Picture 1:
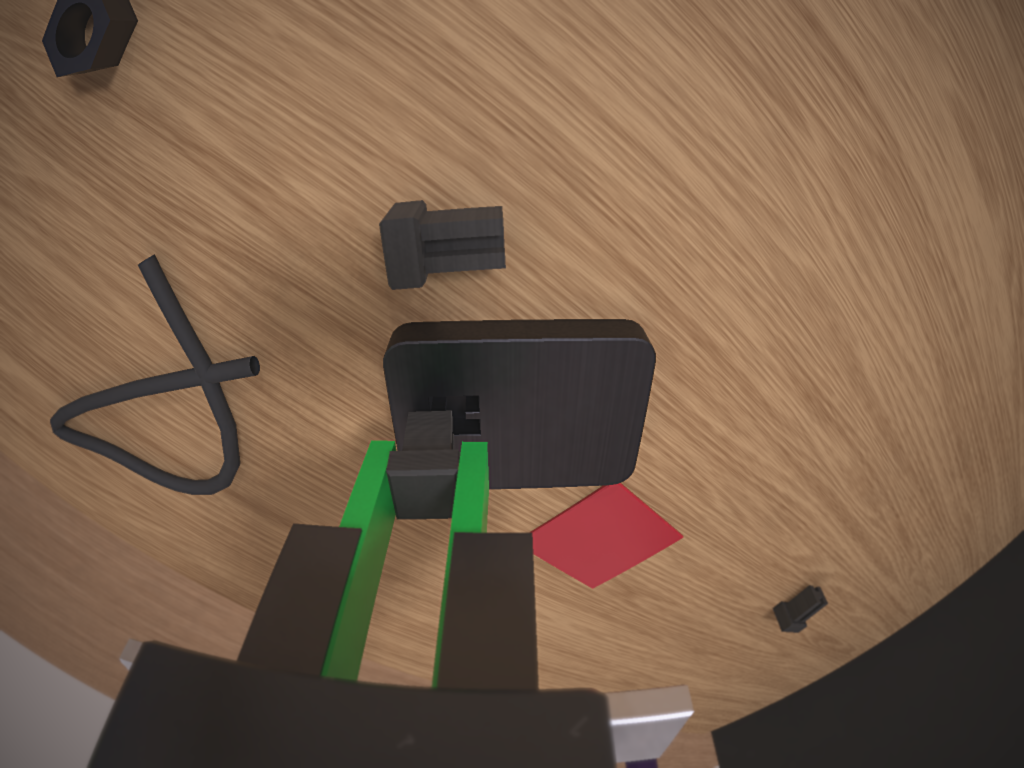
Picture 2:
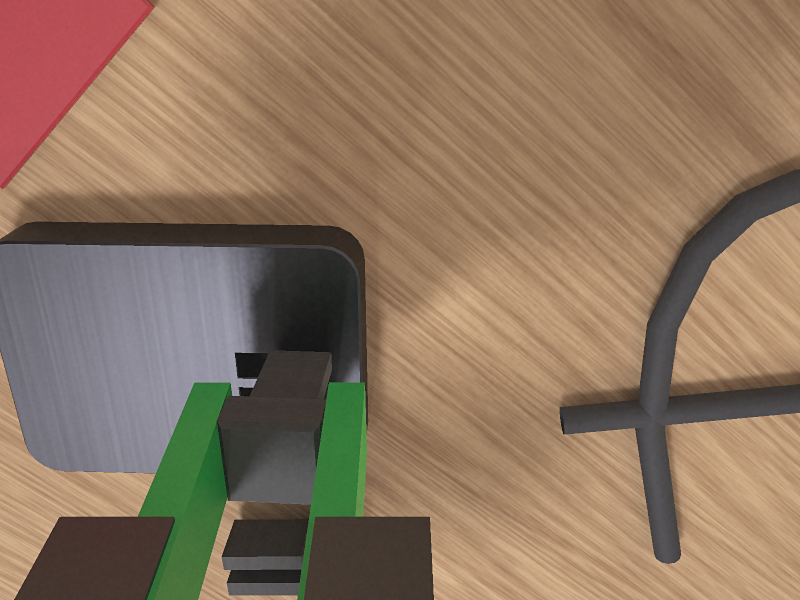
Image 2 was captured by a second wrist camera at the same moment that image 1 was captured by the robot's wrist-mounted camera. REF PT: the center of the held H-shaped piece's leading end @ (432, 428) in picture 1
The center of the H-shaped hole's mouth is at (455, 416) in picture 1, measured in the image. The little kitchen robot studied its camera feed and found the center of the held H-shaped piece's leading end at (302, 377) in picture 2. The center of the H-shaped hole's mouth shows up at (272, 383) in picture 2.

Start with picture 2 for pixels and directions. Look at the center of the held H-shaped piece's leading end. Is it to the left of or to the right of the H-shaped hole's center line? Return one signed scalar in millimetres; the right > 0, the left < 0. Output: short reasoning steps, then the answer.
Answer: Tip at (302, 377), H-shaped hole at (272, 383)
Gap along the axis ≈ 2.0 mm
Pushed straight in, it lands at (303, 372)
Its miss has a component of 26.3 px to the right
Scale that way ≈ 4.59 px/mm
Offset = 26.3 / 4.59 = 5.7 mm
=> 5.7
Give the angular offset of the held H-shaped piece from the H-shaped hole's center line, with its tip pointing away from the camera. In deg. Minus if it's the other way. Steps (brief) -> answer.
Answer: Tip at (302, 377)
20 mm back along its center line: (282, 434)
If it were straight, that would be at (285, 432)
The difference has a component of 2.7 px further from the camera
At about 4.29 px/mm, that's 2.7 / 4.29 = 0.6 mm
Its rear end leans asin(0.6 / 20) = 2° that way, so its tip points nearer to the camera
=> -2
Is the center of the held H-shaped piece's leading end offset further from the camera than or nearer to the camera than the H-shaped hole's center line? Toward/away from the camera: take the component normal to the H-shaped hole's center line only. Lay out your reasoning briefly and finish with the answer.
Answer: Picture 2: tip at (302, 377), H-shaped hole at (272, 383)
Picture 1: tip at (432, 428), H-shaped hole at (455, 416)
Let g be the gap along the axis, d the offset away from picture 2's camera, and s the offset to the right in picture 2
s ≈ 5.7 mm
In picture 2 it looks -3.4 mm out along the axis: 0.56 g + 0.83 d - 0.03 s = -3.4
In picture 1 it looks 4.3 mm out along the axis: 0.61 g - 0.77 d - 0.16 s = 4.3
Solving: g = 2.0 mm, d = -5.2 mm
=> nearer
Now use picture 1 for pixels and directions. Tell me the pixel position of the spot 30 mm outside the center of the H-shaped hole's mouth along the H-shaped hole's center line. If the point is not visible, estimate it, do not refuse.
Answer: (449, 487)
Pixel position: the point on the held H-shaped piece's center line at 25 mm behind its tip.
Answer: (426, 485)
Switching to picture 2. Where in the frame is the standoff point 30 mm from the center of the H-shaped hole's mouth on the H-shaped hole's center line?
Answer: (239, 470)
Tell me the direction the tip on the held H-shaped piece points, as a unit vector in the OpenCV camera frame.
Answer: [0.07, -0.44, 0.89]
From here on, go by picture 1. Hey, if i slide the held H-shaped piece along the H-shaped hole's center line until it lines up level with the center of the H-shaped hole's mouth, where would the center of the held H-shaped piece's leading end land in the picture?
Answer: (432, 424)
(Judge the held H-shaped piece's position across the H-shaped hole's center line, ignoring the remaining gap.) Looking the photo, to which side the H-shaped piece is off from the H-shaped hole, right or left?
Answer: Left
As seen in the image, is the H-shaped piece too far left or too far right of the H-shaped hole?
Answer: Too far left
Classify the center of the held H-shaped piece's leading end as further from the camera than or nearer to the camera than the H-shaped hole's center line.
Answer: further
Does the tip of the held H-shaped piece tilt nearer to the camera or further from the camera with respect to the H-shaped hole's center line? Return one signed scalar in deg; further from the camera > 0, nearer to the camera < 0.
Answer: 2
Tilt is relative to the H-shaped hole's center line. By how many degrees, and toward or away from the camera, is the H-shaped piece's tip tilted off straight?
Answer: 2 degrees, away from the camera.
